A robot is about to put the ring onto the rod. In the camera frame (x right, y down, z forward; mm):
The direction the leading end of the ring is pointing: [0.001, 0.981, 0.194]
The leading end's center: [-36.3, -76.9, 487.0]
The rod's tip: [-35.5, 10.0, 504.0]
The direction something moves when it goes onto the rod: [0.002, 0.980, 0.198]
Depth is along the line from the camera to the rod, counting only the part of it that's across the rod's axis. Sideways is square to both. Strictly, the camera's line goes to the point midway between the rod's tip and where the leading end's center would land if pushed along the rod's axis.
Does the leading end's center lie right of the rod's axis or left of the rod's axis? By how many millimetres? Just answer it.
left, 1 mm
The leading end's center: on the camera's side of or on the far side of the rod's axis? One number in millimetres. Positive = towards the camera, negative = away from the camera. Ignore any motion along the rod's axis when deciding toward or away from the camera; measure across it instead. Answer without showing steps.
-1
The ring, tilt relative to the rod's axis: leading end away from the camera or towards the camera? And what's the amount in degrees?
0°
